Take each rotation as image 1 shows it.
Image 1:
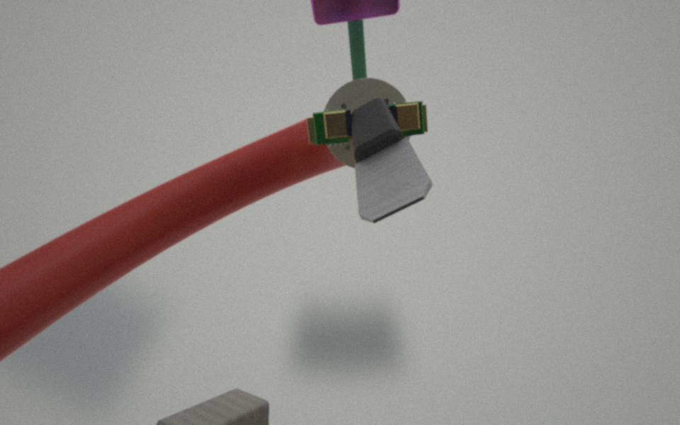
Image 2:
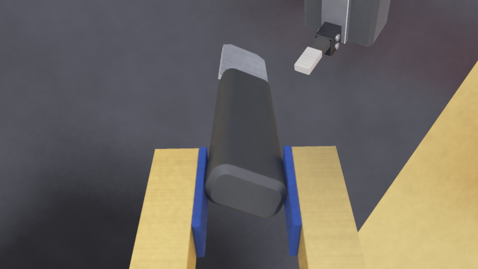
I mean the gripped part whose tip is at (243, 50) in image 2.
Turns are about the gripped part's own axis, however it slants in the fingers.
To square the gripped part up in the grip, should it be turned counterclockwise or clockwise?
clockwise

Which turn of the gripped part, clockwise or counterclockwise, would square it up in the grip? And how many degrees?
23° clockwise

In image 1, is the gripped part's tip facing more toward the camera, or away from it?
toward
